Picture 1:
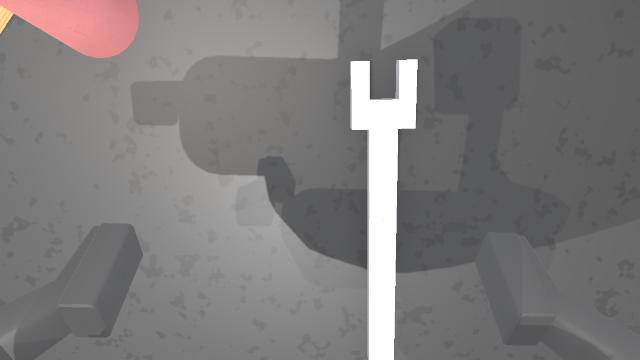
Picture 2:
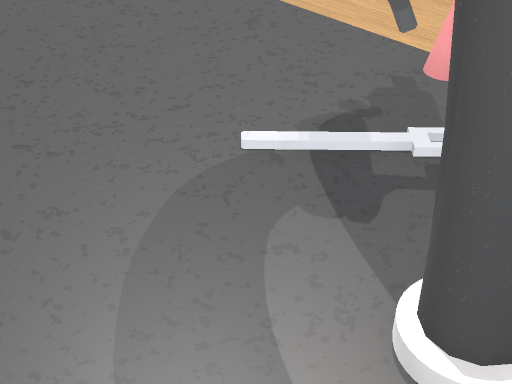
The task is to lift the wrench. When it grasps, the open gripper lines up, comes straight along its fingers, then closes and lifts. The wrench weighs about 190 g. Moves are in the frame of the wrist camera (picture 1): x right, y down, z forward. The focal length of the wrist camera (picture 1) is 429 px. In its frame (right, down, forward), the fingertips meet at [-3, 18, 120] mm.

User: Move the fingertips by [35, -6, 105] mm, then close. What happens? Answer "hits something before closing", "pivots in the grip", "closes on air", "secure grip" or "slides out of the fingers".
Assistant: secure grip

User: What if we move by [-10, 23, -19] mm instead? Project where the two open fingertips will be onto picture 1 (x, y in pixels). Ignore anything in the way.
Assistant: [61, 350] and [465, 357]
